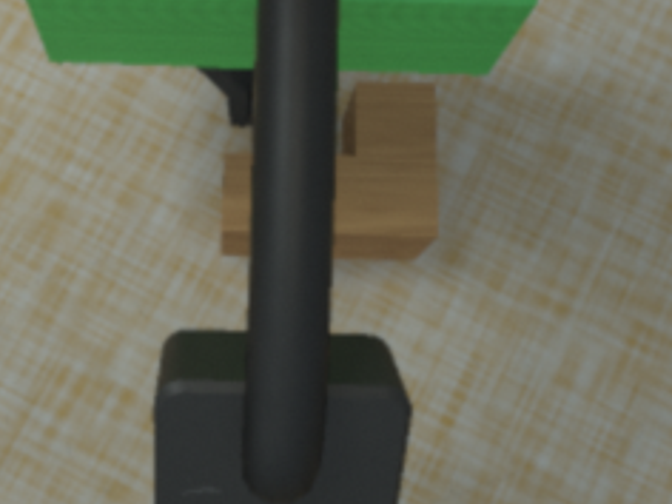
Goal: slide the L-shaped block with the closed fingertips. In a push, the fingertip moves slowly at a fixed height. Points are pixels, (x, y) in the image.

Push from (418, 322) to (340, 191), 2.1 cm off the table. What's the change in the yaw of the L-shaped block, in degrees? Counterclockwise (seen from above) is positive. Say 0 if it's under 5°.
0
